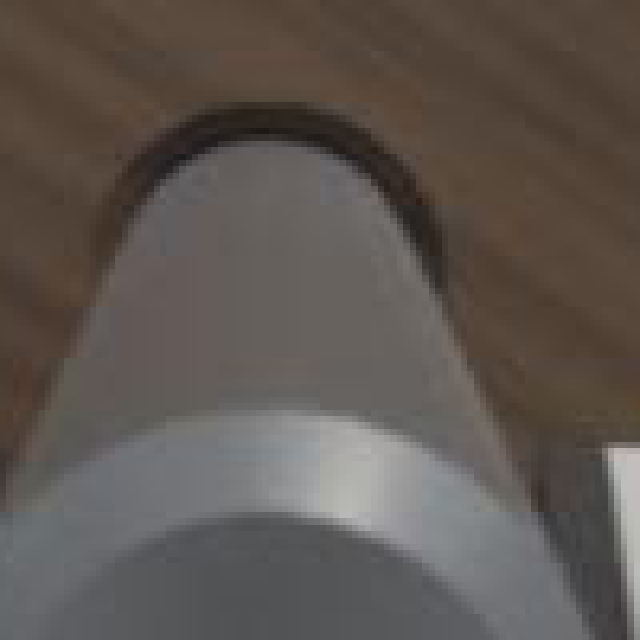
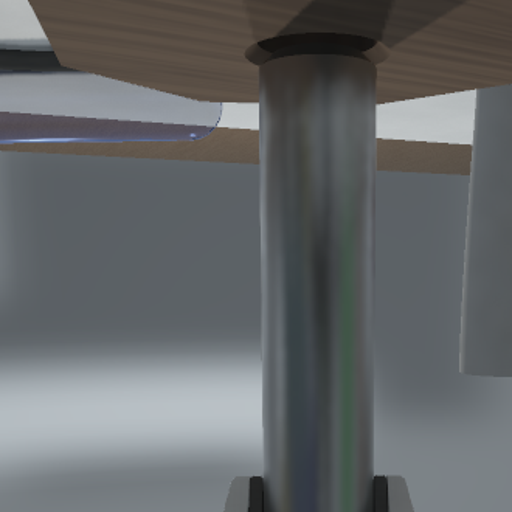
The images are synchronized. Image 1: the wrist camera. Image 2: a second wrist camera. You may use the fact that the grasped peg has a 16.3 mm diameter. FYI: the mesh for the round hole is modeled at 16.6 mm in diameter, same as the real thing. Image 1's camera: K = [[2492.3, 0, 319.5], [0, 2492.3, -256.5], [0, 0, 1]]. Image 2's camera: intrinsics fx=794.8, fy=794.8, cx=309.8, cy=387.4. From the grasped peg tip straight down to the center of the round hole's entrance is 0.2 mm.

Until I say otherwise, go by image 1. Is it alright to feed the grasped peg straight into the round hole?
Yes. It's lined up and straight, so slide it straight in.
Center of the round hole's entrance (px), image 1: [266, 284]
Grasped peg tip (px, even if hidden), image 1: [266, 287]
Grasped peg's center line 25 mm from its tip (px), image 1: [265, 365]
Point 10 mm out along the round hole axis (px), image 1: [264, 312]
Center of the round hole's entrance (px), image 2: [317, 55]
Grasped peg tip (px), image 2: [317, 56]
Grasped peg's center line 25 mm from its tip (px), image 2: [317, 240]
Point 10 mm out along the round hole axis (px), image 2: [318, 130]
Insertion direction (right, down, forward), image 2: [-0.01, -0.99, -0.13]
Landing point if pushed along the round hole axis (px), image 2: [317, 54]
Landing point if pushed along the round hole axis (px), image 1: [266, 286]
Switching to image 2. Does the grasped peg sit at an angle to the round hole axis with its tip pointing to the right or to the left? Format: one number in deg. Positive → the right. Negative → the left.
0
